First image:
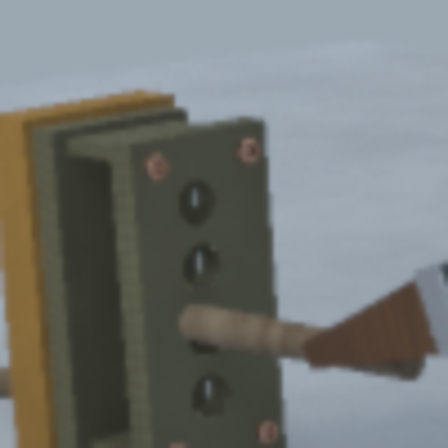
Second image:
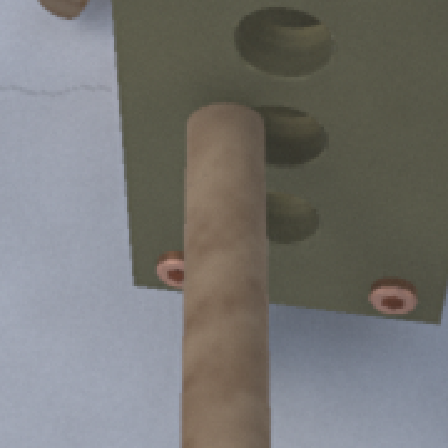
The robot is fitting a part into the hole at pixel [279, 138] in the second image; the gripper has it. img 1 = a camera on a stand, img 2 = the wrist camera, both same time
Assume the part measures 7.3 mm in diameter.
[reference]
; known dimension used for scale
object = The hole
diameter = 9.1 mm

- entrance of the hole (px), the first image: [206, 332]
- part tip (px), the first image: [192, 322]
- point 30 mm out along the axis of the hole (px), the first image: [304, 351]
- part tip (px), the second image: [225, 126]
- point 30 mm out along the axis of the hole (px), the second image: [236, 418]
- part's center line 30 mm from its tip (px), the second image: [225, 422]
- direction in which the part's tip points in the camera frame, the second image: [0.00, -0.75, 0.66]
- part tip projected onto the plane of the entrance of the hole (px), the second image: [228, 111]
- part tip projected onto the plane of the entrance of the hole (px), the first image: [186, 320]
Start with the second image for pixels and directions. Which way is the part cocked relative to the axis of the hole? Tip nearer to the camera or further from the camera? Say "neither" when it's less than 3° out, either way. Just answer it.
neither
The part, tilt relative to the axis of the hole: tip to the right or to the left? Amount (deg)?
left, 8°
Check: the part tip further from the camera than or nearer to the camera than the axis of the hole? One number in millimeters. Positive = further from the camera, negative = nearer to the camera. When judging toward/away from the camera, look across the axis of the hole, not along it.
-3
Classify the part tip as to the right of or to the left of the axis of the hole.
left
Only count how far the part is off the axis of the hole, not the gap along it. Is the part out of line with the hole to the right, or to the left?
left
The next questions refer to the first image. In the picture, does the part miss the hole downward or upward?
It misses upward in the picture.
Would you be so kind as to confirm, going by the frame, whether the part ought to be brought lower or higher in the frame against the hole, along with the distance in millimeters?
Lower, 1 mm
